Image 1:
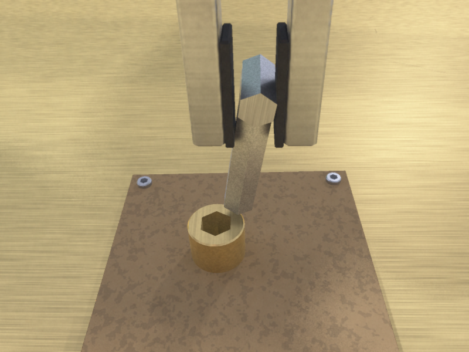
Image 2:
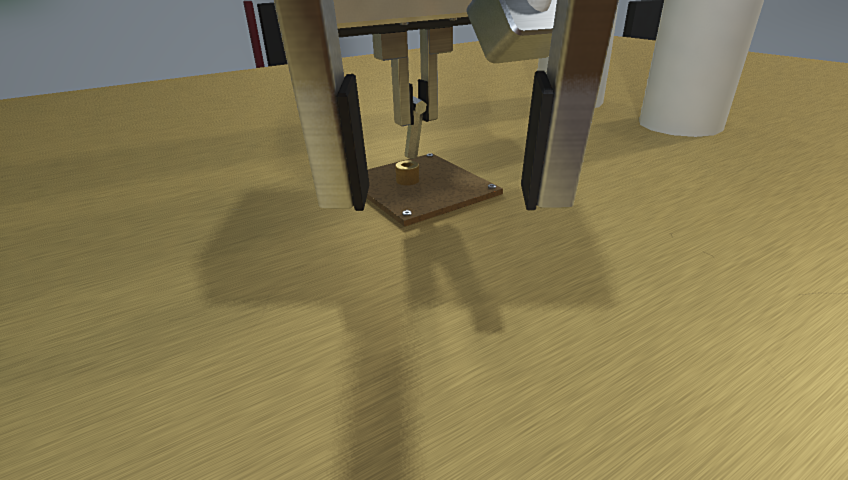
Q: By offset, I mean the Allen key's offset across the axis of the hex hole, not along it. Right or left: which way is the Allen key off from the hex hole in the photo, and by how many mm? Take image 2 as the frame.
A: Right, 3 mm

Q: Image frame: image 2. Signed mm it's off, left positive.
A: -3 mm

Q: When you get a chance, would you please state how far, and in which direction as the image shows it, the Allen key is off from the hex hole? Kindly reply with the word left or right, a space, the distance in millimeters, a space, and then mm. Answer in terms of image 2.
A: right 3 mm

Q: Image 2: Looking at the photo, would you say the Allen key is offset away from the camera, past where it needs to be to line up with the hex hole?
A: Yes

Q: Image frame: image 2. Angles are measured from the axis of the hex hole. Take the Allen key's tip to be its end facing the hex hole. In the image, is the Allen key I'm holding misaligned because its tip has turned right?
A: No

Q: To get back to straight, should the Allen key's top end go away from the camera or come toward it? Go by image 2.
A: Toward

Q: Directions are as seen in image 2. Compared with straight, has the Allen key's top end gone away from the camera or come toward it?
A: Away

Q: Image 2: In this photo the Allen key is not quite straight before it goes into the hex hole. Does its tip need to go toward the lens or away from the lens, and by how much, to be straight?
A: Away from the lens, 2°
